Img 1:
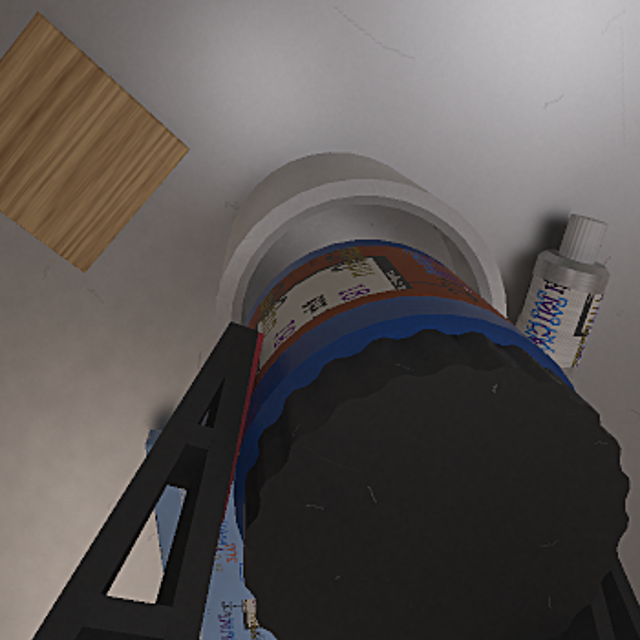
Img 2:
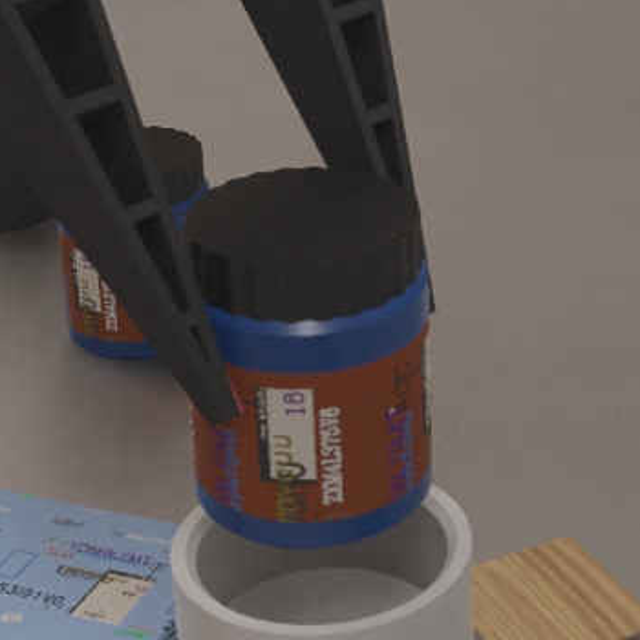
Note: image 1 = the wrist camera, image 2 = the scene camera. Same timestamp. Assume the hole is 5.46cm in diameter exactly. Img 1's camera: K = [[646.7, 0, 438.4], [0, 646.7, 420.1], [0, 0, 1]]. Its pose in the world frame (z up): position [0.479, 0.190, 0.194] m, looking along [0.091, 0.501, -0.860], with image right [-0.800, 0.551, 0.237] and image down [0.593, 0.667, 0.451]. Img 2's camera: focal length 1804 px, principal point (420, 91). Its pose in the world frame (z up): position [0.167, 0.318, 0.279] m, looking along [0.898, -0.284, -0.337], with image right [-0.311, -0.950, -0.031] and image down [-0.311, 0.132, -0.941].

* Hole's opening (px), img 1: (368, 333)
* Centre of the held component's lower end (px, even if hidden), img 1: (366, 362)
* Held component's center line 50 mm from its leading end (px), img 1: (422, 489)
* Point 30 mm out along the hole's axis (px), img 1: (391, 388)
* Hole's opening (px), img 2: (321, 541)
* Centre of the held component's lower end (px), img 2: (314, 484)
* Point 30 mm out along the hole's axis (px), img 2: (314, 419)
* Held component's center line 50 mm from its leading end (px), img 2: (304, 276)
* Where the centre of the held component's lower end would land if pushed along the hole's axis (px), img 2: (317, 534)
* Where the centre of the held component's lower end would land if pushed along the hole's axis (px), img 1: (358, 341)
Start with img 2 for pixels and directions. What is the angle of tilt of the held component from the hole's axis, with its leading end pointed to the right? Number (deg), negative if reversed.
-1
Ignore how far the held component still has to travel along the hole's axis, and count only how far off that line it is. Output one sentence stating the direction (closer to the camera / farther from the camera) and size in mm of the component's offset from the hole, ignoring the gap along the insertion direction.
The component is 3 mm farther from the camera.
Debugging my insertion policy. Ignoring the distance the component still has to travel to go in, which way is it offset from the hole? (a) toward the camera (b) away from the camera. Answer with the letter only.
b
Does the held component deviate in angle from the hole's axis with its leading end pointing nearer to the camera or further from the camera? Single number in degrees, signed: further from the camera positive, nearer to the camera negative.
1
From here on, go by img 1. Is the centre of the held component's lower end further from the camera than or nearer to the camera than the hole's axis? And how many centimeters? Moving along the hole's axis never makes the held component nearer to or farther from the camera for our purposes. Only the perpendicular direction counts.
Further, 0.1 cm
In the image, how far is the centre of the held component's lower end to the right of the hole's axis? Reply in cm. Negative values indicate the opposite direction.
-0.3
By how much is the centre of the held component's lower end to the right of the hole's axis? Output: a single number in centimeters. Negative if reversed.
-0.3
